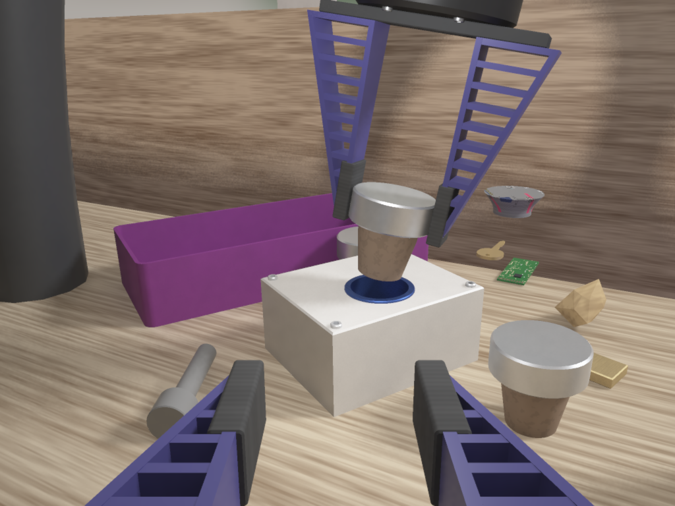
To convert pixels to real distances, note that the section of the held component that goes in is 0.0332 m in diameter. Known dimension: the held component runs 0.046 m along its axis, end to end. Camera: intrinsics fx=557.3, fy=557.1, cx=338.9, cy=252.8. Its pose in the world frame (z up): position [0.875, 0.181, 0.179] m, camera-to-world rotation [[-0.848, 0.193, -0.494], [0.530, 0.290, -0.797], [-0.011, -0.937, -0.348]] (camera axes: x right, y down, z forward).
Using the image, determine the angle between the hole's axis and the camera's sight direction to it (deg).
66°
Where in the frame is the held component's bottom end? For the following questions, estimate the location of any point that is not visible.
[379, 271]
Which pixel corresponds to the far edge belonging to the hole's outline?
[379, 275]
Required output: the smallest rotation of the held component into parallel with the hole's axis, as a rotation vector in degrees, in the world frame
[6, 8, 0]
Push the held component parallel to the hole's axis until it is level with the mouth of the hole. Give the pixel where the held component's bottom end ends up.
[379, 286]
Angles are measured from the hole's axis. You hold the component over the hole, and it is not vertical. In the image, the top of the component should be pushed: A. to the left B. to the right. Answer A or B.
A
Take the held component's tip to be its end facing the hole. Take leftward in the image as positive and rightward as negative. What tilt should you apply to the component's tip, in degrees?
-10°
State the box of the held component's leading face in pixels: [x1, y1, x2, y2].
[357, 262, 401, 281]
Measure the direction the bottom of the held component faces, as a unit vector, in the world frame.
[0.14, -0.10, -0.98]
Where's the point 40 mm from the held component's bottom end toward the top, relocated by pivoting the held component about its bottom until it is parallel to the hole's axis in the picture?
[380, 203]
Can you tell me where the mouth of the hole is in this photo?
[379, 286]
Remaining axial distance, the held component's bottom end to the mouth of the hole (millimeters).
9.1 mm
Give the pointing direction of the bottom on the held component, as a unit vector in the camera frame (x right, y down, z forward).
[-0.16, 0.92, 0.35]
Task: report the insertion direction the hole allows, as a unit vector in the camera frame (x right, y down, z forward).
[0.01, 0.94, 0.35]
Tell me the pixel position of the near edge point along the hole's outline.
[379, 298]
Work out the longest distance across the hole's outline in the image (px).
58 px
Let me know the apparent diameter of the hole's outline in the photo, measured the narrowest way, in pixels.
23 px
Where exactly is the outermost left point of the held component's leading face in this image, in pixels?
[357, 267]
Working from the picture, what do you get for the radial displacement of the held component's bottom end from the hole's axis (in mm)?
0.1 mm
